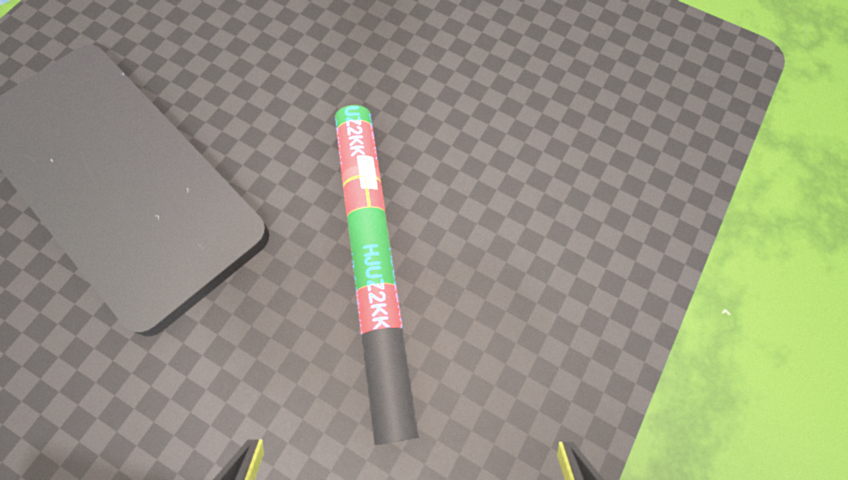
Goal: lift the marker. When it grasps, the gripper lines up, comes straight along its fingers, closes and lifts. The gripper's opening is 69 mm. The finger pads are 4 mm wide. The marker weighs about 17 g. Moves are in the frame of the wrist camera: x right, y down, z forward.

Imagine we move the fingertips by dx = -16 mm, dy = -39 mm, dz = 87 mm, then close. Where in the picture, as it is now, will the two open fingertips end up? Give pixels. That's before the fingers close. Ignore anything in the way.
(288, 262) and (461, 265)

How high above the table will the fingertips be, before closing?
11 mm

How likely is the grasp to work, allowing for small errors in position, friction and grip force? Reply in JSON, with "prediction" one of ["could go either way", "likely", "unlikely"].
{"prediction": "likely"}

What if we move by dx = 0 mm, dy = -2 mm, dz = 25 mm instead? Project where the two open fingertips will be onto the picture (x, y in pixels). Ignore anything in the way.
(290, 406) and (535, 408)

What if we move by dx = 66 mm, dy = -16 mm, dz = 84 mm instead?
(497, 321) and (672, 323)

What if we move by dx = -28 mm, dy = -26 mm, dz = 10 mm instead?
(163, 329) and (437, 332)

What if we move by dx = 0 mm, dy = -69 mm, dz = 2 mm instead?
(266, 151) and (555, 156)

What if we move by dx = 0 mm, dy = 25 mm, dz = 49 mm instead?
(309, 464) and (520, 465)

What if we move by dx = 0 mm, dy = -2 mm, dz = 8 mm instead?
(273, 426) and (549, 428)

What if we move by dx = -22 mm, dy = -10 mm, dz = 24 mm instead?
(210, 378) and (458, 380)
